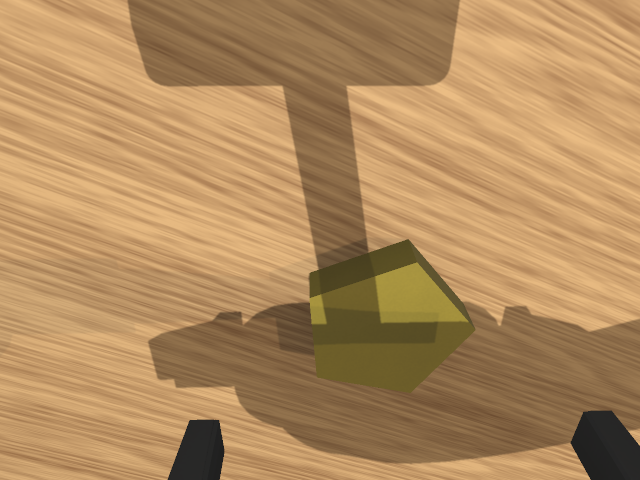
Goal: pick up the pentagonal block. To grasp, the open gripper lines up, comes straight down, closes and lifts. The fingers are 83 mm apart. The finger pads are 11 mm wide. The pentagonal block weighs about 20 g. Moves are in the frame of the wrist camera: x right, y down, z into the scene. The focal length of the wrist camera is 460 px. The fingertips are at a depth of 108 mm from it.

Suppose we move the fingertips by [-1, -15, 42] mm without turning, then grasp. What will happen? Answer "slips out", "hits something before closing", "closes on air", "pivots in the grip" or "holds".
holds

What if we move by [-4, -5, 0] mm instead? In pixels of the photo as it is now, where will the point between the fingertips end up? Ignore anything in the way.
[380, 408]

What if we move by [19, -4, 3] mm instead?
[477, 409]

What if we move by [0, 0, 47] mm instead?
[375, 372]
